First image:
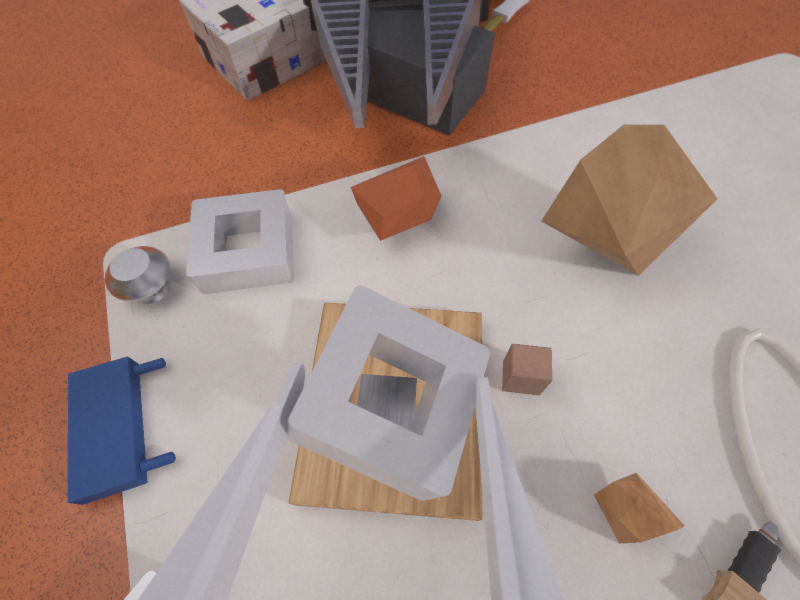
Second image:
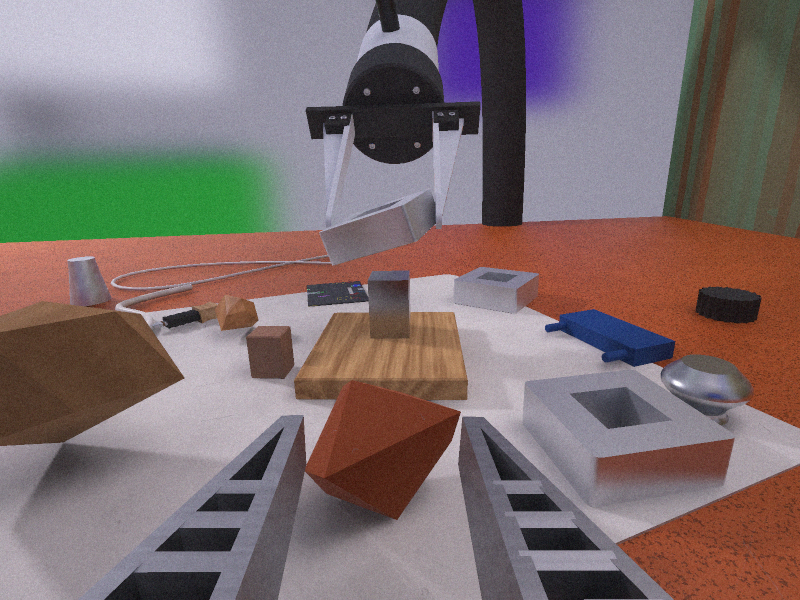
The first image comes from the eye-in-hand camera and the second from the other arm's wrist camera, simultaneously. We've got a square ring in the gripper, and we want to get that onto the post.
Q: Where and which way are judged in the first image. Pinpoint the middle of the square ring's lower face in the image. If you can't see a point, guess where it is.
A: (383, 398)

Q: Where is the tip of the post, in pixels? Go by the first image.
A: (386, 403)

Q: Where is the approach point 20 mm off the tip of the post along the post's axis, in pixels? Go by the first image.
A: (383, 387)

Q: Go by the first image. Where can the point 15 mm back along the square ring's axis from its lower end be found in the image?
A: (396, 385)

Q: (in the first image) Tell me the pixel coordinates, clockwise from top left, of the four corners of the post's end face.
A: (361, 373), (417, 377), (413, 435), (353, 430)

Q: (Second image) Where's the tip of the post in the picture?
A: (389, 275)

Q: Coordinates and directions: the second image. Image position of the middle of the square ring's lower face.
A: (388, 241)

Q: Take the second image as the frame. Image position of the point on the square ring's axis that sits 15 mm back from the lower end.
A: (379, 215)

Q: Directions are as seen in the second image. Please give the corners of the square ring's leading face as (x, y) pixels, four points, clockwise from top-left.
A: (330, 266), (366, 241), (441, 218), (417, 241)

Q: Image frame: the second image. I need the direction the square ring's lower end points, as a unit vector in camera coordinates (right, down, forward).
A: [0.33, 0.90, 0.27]

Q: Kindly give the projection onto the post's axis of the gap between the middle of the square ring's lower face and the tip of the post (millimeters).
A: 18 mm

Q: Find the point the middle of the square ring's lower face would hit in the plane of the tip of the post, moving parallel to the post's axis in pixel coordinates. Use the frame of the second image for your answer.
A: (389, 273)

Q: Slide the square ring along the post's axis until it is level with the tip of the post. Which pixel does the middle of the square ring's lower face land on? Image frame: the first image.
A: (385, 412)

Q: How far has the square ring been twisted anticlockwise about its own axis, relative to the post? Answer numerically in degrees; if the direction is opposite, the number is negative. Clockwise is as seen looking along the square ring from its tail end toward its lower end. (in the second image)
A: -16

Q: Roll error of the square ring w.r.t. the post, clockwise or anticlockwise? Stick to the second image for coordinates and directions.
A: Clockwise

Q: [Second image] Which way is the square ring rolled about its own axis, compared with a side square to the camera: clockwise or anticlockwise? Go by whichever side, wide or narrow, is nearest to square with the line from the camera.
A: Clockwise

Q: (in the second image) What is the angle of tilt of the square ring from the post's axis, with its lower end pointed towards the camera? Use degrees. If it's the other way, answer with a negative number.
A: +1

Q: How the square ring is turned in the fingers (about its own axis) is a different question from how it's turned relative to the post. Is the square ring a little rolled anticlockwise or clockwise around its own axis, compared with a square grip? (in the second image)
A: Clockwise

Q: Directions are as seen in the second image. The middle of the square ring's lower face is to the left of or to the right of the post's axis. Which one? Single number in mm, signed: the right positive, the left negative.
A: 0

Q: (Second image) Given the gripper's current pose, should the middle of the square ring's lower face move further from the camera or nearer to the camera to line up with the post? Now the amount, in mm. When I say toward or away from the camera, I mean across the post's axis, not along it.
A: Nearer, 3 mm

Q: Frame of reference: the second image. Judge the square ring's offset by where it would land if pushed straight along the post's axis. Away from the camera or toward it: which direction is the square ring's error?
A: Away from the camera.

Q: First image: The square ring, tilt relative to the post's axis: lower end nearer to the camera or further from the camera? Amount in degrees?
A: Further, 4 deg

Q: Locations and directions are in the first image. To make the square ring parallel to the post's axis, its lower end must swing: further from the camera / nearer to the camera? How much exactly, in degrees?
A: Nearer, 4 deg
